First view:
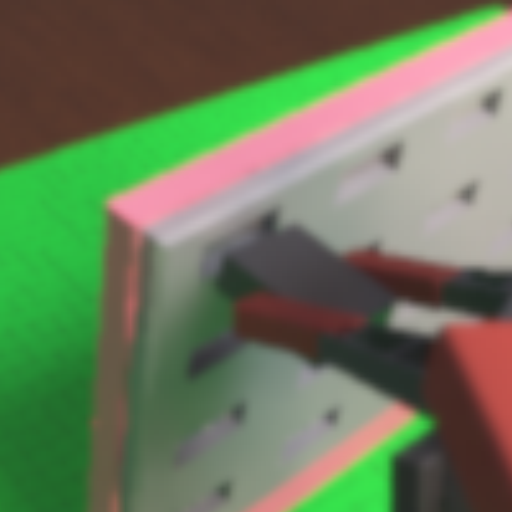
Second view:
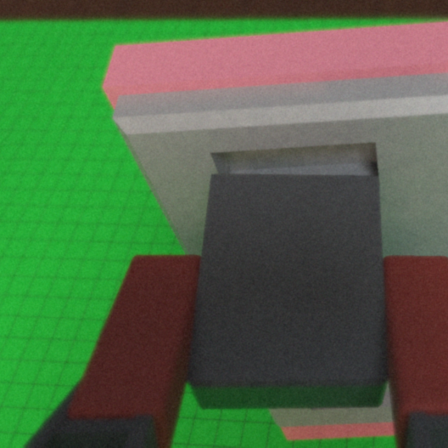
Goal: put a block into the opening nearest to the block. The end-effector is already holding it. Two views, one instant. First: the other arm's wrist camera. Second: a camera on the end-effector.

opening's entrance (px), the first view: (240, 243)
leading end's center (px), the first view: (254, 252)
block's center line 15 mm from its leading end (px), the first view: (307, 294)
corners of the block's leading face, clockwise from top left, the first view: (223, 251), (292, 223), (281, 253), (214, 282)
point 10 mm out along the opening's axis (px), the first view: (275, 268)
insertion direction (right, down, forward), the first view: [-0.64, -0.51, 0.57]
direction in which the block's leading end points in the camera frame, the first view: [-0.65, -0.55, 0.52]
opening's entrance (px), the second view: (298, 170)
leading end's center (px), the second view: (296, 191)
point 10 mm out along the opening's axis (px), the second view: (294, 227)
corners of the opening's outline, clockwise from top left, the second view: (210, 152), (375, 142), (380, 186), (227, 196)
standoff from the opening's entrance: 0.39 cm
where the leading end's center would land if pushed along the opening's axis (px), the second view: (298, 170)
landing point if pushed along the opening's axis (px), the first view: (240, 242)
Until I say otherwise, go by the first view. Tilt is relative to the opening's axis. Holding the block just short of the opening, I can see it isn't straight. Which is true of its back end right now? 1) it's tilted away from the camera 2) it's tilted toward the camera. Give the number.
1
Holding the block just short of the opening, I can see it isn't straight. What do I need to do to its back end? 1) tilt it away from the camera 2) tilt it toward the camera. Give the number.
2
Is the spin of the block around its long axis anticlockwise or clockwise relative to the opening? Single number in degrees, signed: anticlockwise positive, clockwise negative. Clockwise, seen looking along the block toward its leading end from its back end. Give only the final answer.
-8
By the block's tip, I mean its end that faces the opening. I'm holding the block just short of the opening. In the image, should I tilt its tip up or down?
Down
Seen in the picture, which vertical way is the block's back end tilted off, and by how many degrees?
Down, 2°
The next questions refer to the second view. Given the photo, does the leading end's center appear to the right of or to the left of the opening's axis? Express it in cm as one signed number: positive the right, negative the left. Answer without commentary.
0.00
